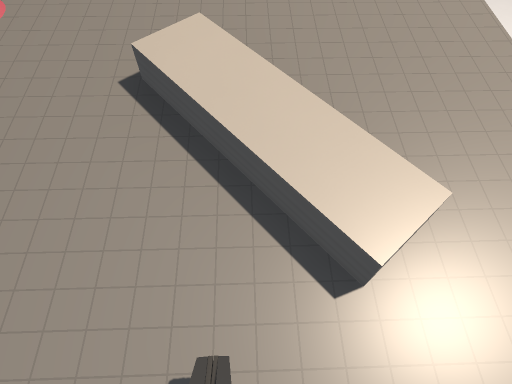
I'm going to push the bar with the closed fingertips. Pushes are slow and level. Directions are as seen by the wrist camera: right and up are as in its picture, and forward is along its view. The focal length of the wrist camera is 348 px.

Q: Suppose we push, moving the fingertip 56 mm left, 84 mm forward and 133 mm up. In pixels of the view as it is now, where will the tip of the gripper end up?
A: [127, 32]

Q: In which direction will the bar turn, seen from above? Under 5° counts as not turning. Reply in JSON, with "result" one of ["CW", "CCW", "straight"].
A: {"result": "straight"}
